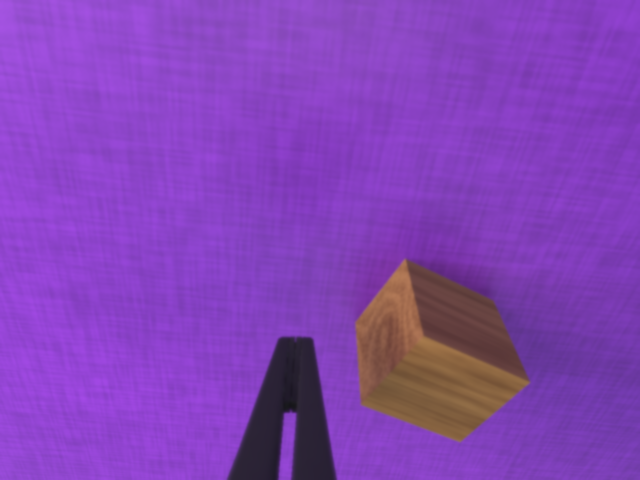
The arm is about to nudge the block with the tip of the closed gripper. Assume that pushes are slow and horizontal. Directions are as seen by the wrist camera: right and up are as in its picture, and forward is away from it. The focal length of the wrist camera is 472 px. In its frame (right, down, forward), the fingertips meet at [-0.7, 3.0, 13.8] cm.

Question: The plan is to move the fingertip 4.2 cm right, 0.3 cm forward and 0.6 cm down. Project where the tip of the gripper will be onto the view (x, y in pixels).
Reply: [438, 359]

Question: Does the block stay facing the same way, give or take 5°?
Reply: No.
